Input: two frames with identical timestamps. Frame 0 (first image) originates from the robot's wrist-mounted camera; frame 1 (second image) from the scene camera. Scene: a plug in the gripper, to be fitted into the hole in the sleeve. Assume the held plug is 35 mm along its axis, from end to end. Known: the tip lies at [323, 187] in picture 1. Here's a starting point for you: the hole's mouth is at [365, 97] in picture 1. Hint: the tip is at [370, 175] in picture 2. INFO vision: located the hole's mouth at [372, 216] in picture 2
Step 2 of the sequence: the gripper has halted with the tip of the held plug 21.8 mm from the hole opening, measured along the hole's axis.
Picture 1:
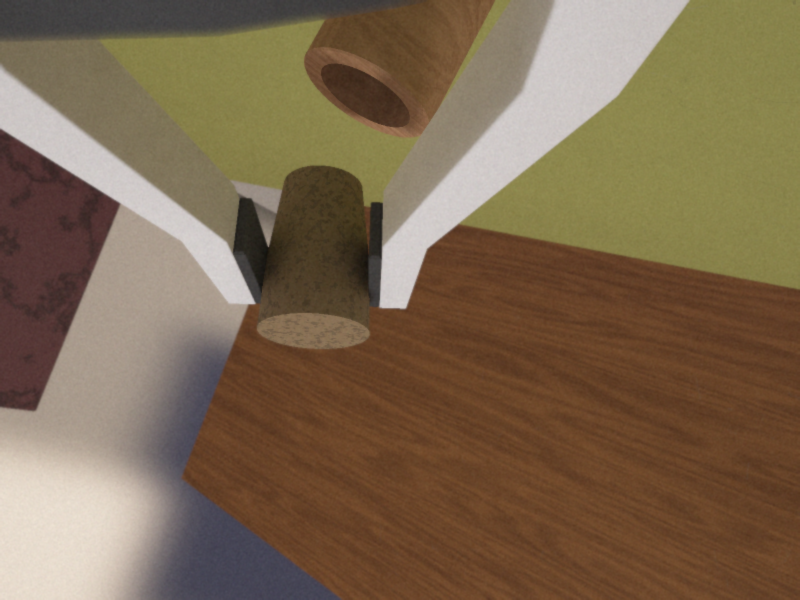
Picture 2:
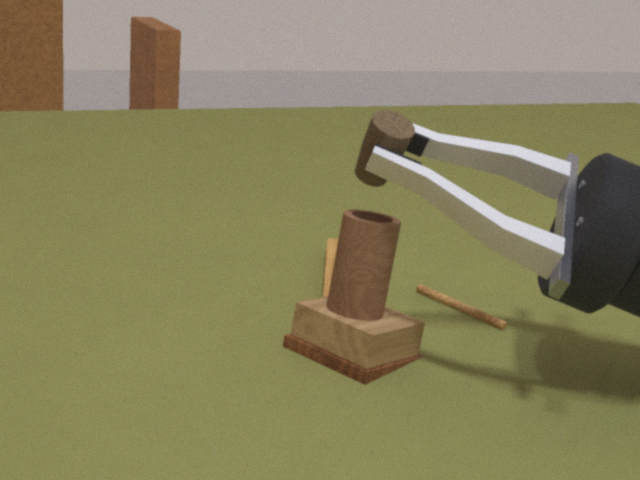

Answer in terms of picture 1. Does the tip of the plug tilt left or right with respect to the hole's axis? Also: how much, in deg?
Left, 21 deg
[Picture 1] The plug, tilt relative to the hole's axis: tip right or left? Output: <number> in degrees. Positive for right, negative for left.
-21
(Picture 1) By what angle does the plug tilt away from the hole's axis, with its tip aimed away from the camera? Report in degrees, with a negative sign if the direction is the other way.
20
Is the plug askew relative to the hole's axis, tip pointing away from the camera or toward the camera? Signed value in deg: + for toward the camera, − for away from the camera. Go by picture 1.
-20
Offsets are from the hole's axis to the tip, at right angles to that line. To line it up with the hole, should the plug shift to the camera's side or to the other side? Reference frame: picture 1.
the camera's side
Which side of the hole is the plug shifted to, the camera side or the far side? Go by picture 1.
The far side, 5 mm.
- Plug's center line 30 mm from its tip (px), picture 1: [315, 310]
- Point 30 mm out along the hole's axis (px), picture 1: [302, 211]
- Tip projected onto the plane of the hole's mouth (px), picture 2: [363, 215]
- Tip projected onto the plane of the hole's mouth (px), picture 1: [366, 107]
